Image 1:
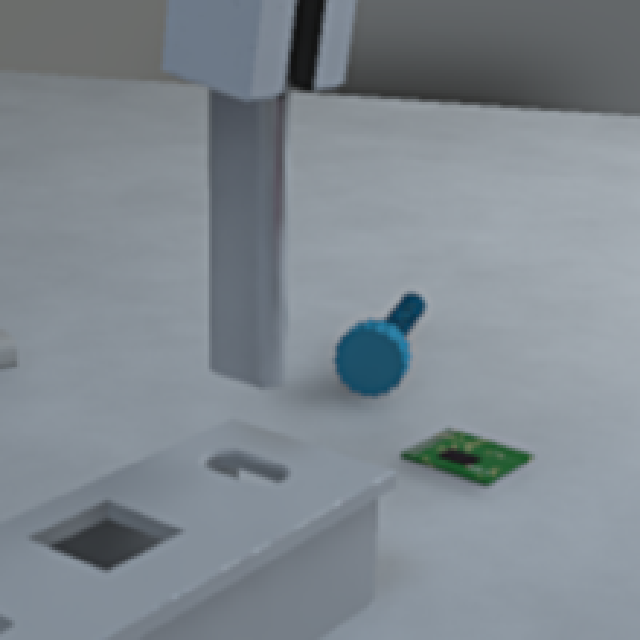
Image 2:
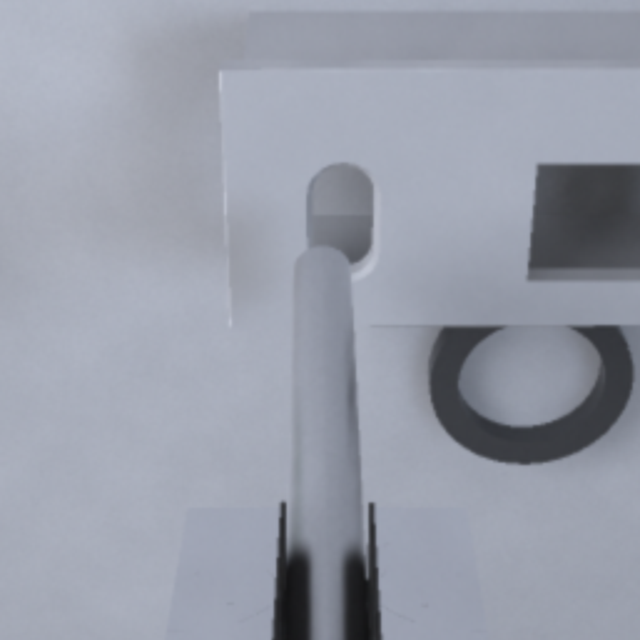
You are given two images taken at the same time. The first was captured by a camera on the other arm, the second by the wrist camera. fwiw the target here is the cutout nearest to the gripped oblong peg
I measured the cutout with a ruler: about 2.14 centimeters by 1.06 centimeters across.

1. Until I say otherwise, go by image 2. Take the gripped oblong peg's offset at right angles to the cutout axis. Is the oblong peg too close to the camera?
No.
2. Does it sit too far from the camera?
Yes.
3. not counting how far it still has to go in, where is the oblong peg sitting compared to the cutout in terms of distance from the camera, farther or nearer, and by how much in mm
farther, 2 mm
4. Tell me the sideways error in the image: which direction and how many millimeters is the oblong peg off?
Left, 4 mm
